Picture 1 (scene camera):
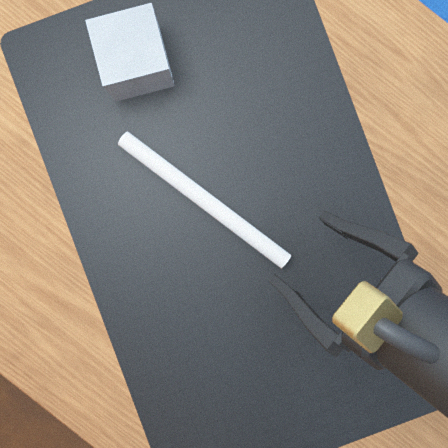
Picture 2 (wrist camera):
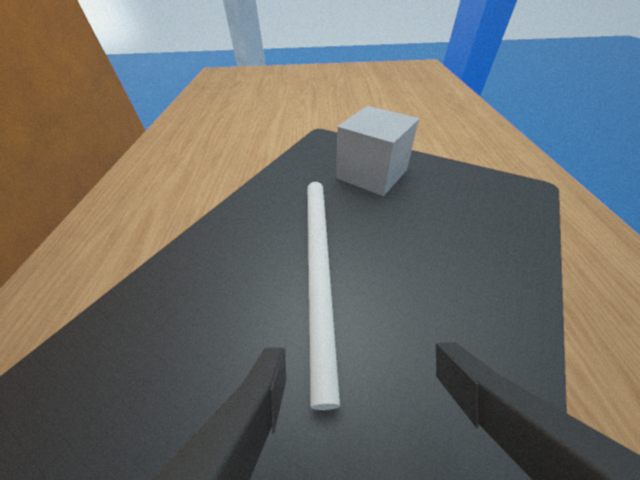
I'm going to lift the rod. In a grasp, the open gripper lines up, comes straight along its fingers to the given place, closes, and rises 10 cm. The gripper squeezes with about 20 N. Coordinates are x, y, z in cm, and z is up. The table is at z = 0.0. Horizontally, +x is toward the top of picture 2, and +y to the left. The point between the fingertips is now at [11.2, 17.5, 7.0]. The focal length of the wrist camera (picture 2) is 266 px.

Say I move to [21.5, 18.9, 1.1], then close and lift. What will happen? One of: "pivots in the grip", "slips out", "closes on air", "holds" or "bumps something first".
holds

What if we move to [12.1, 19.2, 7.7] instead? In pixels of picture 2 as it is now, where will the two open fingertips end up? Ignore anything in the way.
[247, 338] and [395, 334]

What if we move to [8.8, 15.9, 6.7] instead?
[324, 434] and [495, 429]
